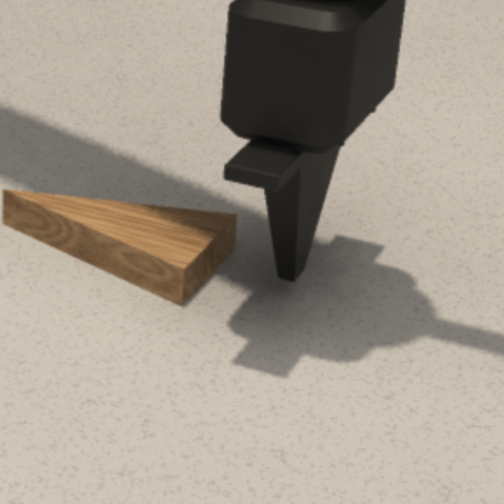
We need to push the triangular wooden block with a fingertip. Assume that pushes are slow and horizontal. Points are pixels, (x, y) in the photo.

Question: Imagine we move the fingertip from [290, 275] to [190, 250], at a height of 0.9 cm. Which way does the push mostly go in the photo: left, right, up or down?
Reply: left

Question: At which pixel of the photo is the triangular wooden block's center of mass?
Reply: [138, 241]

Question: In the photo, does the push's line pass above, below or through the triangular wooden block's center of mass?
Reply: Through it

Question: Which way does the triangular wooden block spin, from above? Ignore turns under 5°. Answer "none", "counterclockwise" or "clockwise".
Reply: none
